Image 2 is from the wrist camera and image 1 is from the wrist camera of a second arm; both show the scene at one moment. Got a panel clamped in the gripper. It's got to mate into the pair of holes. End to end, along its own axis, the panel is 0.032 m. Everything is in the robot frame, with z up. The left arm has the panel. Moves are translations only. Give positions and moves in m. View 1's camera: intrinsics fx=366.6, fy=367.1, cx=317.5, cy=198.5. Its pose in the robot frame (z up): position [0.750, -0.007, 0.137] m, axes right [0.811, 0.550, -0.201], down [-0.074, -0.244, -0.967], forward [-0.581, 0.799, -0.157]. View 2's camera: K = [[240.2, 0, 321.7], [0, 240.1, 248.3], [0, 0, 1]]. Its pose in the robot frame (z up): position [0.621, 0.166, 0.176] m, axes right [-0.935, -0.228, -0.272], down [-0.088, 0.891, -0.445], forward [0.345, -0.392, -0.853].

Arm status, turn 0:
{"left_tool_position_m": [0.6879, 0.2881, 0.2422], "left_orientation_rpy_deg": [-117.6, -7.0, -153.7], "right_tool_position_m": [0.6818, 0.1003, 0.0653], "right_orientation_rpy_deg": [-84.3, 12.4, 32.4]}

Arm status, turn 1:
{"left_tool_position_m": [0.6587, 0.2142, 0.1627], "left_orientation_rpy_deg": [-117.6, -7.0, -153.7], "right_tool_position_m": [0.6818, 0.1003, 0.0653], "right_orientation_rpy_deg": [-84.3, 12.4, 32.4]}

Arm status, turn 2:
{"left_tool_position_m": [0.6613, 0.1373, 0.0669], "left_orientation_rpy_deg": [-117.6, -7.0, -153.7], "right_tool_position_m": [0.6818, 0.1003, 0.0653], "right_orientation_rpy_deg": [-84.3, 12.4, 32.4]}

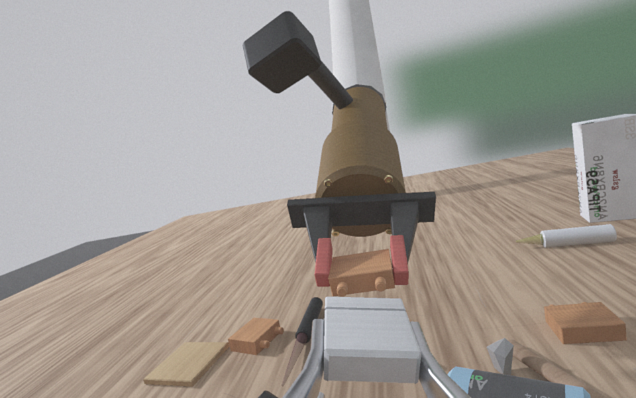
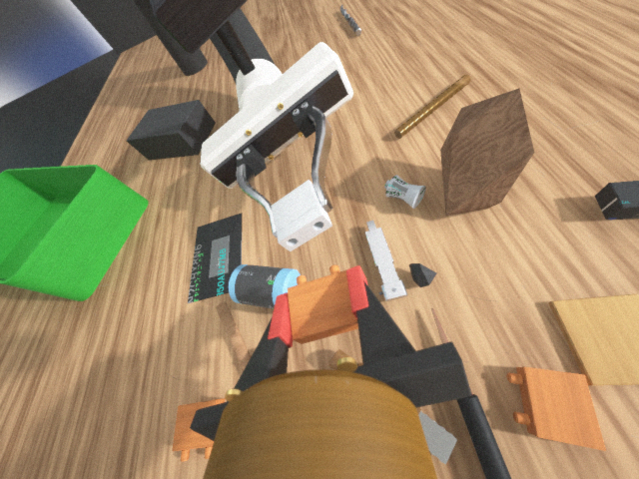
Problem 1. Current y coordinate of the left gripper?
0.1373

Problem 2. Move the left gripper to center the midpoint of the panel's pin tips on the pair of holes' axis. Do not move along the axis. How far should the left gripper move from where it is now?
[-0.0003, -0.0006, 0.0039]
